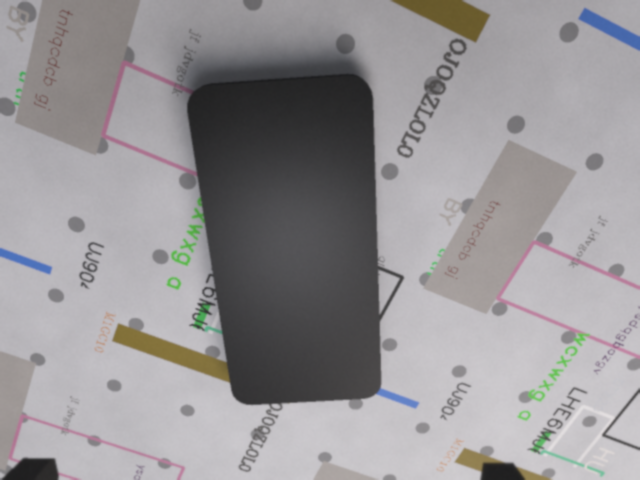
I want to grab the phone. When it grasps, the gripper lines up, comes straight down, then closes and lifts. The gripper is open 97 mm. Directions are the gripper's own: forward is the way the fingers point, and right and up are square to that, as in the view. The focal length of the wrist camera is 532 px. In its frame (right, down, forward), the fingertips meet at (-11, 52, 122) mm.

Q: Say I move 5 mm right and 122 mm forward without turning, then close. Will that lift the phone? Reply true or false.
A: true
